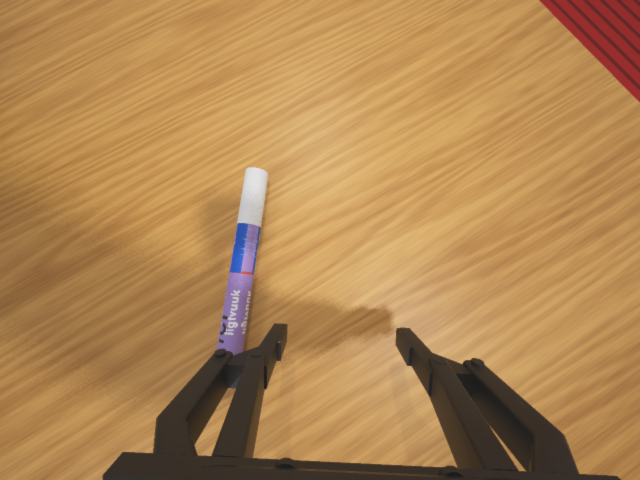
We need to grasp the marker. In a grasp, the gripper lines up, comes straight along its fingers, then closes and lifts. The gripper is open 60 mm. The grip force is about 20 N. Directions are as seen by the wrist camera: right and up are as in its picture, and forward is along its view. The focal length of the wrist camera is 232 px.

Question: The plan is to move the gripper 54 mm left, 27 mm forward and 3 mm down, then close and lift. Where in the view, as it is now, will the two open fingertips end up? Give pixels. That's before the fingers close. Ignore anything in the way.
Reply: (212, 320) and (301, 323)

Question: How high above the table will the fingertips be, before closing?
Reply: 4 mm

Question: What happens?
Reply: It's held firmly, and lifts cleanly.

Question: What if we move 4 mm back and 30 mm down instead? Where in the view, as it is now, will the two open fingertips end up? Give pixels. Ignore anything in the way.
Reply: (286, 391) and (397, 395)
